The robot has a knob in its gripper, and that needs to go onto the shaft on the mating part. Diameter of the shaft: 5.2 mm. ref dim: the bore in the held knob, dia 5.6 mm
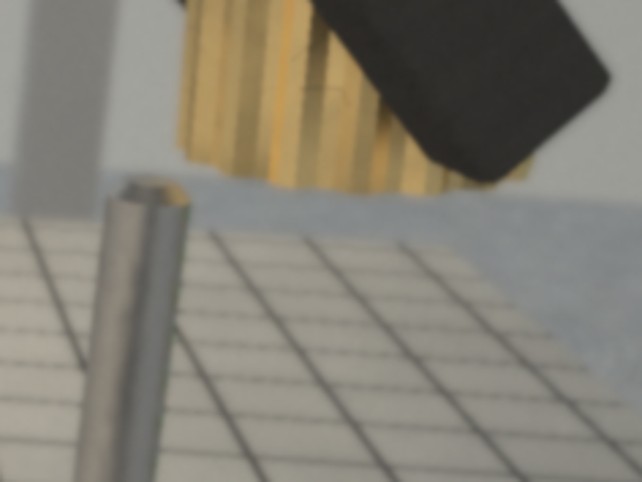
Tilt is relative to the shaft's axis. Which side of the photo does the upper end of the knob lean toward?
The left.

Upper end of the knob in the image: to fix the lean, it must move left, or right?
right

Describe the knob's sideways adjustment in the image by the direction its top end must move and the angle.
Right, 2.6°

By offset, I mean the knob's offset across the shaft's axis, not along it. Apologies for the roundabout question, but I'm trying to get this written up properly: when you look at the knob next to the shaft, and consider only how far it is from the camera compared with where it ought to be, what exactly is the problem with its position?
It's too far from the camera

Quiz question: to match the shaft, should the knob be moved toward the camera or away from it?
Toward it

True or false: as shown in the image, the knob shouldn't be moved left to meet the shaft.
False

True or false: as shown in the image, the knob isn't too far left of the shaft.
True

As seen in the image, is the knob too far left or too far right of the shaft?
Too far right
